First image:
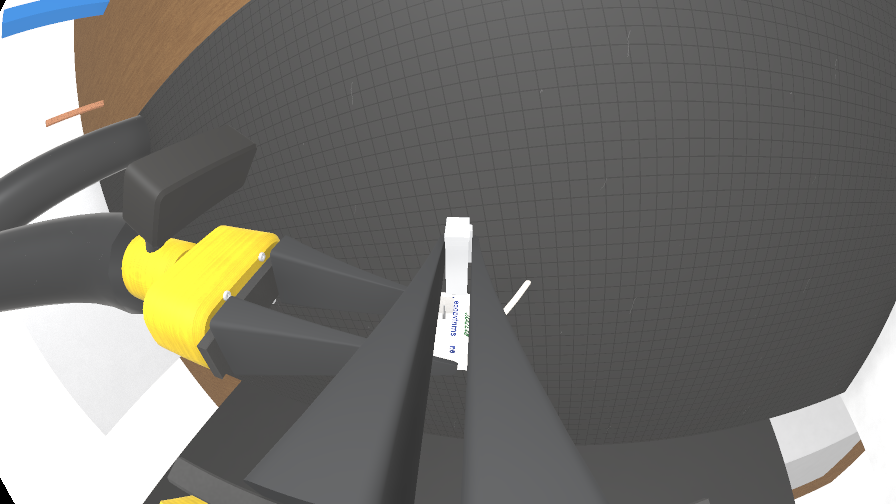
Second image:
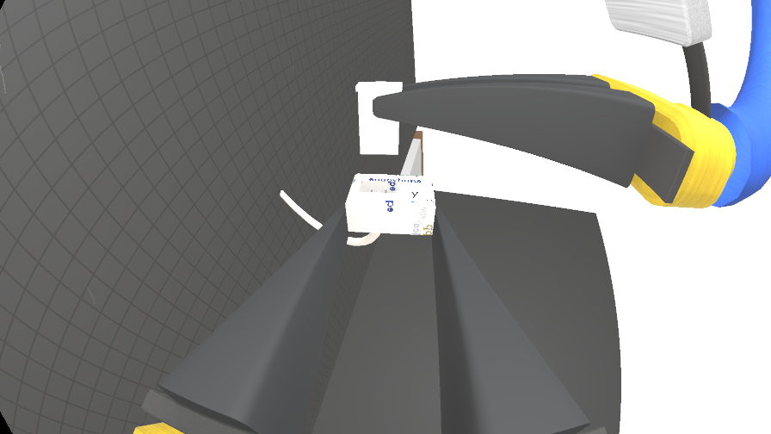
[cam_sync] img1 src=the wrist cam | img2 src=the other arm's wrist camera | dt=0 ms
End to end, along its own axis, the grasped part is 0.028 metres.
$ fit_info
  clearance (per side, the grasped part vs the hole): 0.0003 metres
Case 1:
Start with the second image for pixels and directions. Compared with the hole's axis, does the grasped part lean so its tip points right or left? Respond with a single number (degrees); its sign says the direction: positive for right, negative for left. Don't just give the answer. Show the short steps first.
Tip at (379, 150)
20 mm back along its center line: (379, 102)
If it were straight, that would be at (379, 102)
The difference has a component of 0.0 px left
At about 2.66 px/mm, that's 0.0 / 2.66 = 0.0 mm
Its tail end leans asin(0.0 / 20) = 0° that way
Answer: 0

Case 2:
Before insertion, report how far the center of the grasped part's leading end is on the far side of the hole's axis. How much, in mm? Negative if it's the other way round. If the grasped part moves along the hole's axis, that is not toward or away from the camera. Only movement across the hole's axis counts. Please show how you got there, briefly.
The second image: tip at (379, 150), hole at (378, 186)
The first image: tip at (457, 284), hole at (443, 307)
Let g be the gap along the axis, d the offset away from the second image's camera, and s the offset to the right in the second image
s ≈ 0.7 mm
In the second image it looks 14.7 mm out along the axis: 0.85 g + 0.52 d = 14.7
In the first image it looks 6.0 mm across the axis (right is positive): 1.0 d = 6.0
Solving: g = 13.6 mm, d = 6.0 mm
Answer: 6.0

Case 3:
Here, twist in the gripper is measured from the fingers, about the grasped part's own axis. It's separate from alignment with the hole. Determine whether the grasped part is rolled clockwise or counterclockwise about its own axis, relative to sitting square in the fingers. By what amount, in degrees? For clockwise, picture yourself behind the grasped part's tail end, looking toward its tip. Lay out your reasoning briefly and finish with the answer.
Across its tip, its midline runs from (361, 150) to (398, 150)
Square in the fingers, that would run from (361, 150) to (398, 151)
So it's rolled about 1° counterclockwise
Answer: Counterclockwise, 1°
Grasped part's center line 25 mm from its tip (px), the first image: (457, 232)
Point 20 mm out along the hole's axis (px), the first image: (442, 271)
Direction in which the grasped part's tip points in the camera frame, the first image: [-0.01, 0.86, 0.51]
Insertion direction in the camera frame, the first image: [-0.01, 0.86, 0.51]
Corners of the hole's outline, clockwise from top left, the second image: (361, 180), (398, 181), (397, 193), (358, 191)
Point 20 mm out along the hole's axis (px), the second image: (378, 141)
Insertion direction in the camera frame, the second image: [-0.02, 0.80, 0.60]
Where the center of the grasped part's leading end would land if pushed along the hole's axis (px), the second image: (380, 179)
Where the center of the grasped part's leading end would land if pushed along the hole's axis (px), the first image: (456, 307)
